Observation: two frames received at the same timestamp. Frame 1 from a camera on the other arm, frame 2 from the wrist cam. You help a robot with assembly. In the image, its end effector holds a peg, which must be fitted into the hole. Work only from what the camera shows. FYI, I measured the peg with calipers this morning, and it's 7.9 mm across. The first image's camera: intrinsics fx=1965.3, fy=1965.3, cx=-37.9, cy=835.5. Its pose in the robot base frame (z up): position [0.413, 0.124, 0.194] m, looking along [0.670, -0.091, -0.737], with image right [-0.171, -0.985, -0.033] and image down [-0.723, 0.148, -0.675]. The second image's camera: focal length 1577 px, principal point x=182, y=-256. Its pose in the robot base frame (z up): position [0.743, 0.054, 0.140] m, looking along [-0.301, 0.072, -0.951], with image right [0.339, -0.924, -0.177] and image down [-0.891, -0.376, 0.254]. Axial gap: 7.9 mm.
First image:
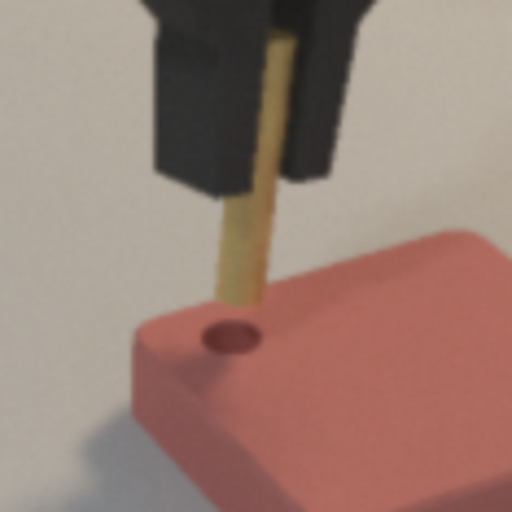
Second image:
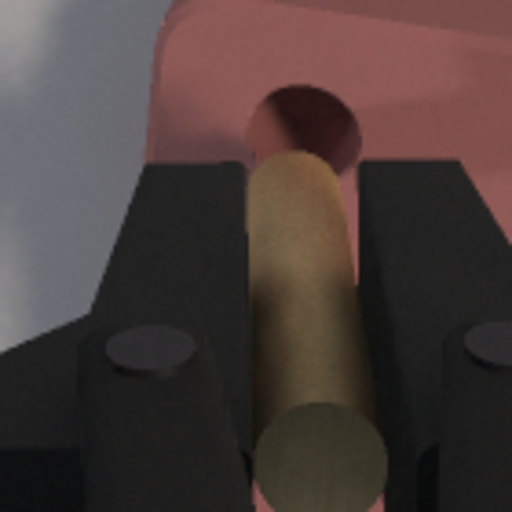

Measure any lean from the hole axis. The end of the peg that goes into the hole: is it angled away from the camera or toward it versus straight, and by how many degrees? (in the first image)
Toward the camera, 12°
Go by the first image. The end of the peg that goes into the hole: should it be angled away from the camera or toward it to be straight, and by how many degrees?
Away from the camera, 12°
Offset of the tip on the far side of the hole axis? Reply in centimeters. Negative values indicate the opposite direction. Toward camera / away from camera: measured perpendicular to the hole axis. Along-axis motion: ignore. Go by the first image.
-0.1
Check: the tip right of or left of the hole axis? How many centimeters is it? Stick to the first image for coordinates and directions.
0.1 cm right
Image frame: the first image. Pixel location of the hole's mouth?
x=231, y=337
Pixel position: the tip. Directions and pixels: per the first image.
x=239, y=297
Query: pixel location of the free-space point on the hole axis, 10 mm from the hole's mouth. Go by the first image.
x=235, y=282
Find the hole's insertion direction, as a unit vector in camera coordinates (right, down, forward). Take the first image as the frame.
[0.03, 0.68, 0.74]
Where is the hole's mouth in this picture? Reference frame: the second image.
x=303, y=137
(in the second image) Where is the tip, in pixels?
x=293, y=196
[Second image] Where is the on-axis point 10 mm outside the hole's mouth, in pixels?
x=290, y=197
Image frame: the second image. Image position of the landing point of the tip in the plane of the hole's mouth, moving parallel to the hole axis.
x=303, y=149
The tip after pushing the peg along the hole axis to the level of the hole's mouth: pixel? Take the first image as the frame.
x=236, y=340
